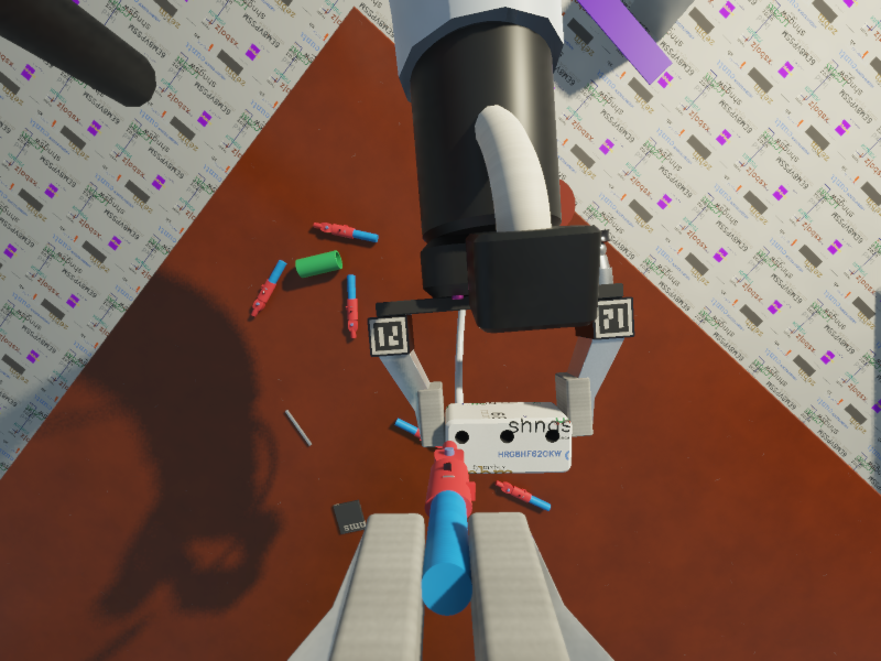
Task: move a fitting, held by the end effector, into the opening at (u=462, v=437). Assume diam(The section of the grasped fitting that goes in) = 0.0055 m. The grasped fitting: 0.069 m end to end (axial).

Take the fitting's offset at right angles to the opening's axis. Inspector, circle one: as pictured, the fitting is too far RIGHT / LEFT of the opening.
Left
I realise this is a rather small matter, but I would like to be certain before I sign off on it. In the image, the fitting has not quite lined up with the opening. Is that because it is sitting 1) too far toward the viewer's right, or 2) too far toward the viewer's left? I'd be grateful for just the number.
2
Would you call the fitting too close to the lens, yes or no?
Yes
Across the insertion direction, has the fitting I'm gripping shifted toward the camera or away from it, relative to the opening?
It has shifted toward the camera.
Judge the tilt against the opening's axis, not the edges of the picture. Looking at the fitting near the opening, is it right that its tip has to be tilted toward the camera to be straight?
Yes
